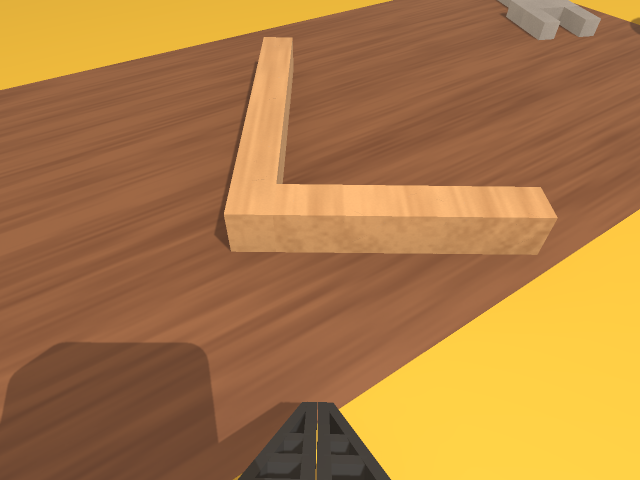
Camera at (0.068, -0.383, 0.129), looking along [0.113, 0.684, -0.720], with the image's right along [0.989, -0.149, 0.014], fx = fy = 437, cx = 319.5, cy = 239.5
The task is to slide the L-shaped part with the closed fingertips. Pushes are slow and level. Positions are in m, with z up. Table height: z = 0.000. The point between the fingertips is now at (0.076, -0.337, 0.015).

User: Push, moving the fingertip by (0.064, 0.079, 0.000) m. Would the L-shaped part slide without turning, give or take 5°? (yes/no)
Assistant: no

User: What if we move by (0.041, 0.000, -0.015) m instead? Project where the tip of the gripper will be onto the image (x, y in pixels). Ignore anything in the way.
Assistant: (451, 414)

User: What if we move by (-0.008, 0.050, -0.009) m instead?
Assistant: (275, 287)

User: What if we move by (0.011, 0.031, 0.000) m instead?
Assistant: (338, 311)
